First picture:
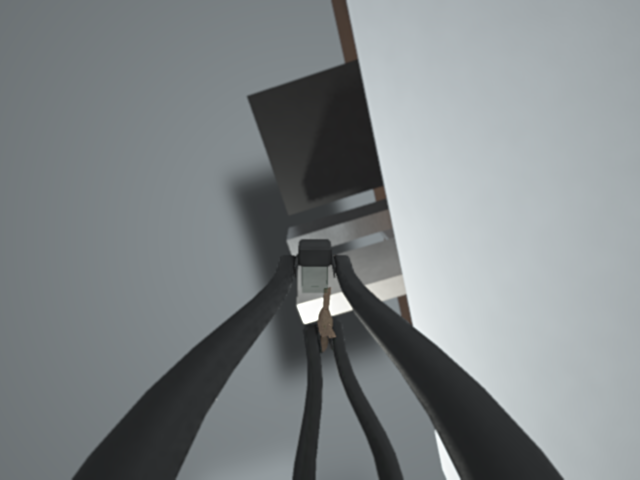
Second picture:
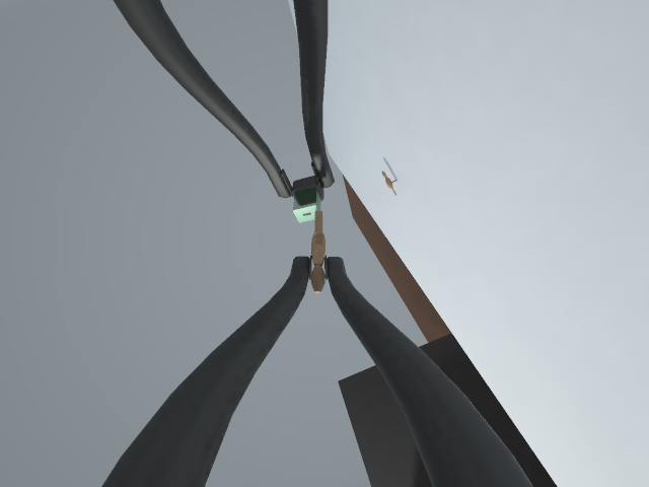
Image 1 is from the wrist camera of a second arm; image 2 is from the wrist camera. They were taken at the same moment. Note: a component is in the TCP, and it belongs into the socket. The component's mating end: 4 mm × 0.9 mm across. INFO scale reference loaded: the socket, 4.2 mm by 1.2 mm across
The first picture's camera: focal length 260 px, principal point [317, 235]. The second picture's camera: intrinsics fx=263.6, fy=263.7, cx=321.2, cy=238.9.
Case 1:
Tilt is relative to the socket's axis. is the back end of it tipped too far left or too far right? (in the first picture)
left
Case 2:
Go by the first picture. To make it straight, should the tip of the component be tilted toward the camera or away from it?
The tip should be tilted 6° away from the camera.
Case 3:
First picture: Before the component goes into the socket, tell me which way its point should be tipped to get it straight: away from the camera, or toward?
Away
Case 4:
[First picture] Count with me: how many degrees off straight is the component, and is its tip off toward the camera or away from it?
6 degrees, toward the camera.
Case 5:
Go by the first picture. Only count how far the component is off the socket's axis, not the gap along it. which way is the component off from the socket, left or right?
right
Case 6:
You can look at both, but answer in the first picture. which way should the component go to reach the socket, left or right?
left
